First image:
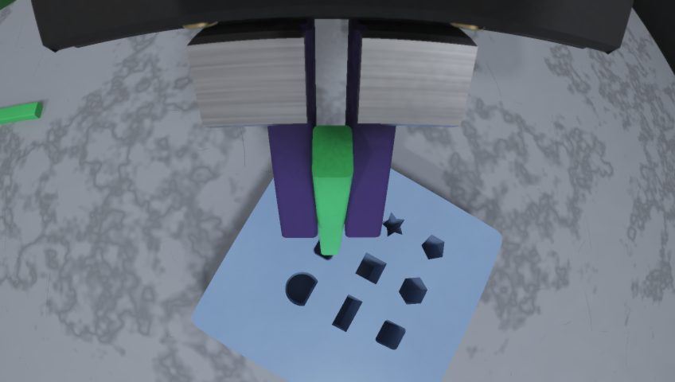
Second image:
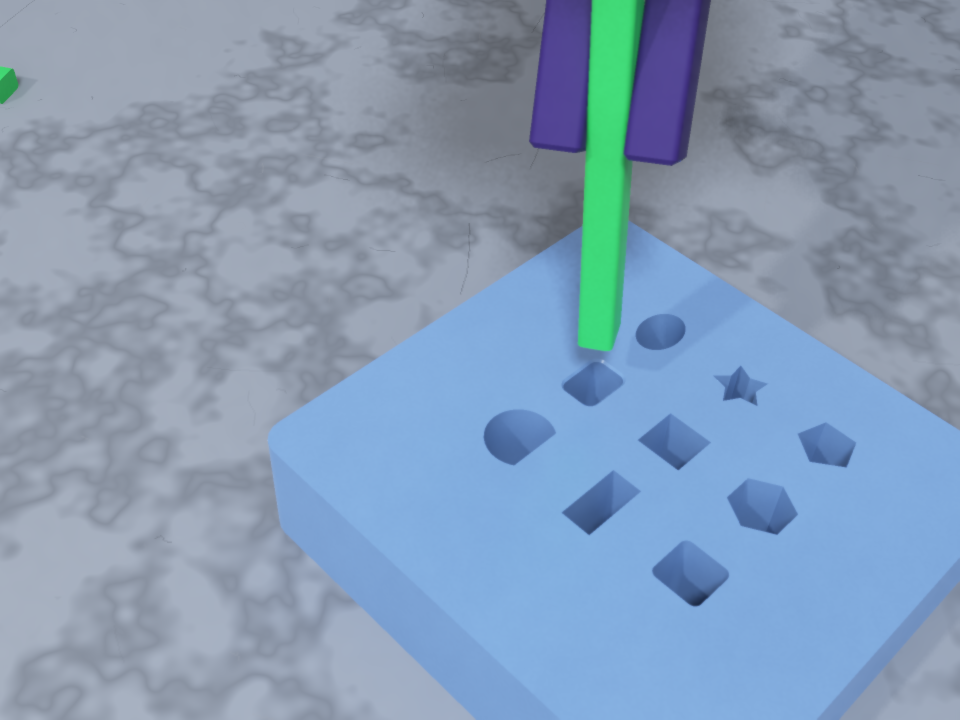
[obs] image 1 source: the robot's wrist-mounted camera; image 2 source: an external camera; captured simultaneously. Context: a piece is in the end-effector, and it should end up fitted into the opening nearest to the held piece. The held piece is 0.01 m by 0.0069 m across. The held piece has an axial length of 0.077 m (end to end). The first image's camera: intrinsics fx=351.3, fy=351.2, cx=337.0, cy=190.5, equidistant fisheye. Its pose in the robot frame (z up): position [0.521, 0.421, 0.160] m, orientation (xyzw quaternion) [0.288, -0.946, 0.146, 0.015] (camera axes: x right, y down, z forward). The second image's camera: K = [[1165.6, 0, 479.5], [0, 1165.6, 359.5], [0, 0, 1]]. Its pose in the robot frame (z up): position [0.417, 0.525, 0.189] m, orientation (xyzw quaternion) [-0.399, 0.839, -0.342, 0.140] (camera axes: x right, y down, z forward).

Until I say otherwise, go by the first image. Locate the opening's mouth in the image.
(327, 244)
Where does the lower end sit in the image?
(330, 241)
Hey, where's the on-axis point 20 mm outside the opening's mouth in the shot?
(332, 237)
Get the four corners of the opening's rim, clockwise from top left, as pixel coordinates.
(325, 228), (342, 237), (329, 261), (312, 251)
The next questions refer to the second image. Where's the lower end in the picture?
(599, 332)
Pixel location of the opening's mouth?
(593, 382)
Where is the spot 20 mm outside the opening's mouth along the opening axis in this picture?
(605, 311)
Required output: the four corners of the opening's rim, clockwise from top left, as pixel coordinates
(559, 384), (597, 357), (627, 379), (590, 407)
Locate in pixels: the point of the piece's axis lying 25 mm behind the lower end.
(605, 226)
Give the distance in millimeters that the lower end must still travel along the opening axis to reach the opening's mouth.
15 mm
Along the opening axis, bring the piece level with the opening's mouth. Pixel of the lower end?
(591, 384)
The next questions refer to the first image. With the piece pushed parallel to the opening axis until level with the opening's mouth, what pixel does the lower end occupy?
(326, 246)
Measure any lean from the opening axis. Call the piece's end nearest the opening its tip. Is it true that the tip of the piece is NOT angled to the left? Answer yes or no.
yes
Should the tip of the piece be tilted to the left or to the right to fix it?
The tip should be tilted to the left.
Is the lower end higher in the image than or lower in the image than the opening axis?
Lower
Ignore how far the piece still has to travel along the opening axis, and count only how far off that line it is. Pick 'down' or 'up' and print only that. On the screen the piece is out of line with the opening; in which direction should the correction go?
up
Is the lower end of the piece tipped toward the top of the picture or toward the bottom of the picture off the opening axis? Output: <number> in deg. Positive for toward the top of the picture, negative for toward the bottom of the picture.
-4
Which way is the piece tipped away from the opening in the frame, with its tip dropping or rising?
dropping
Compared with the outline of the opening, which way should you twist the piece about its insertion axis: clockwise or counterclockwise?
Twist it clockwise.
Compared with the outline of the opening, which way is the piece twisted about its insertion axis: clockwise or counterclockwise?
It's twisted counterclockwise.
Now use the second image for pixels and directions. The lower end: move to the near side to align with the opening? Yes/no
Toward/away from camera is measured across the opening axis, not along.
No
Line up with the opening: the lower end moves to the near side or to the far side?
Far side
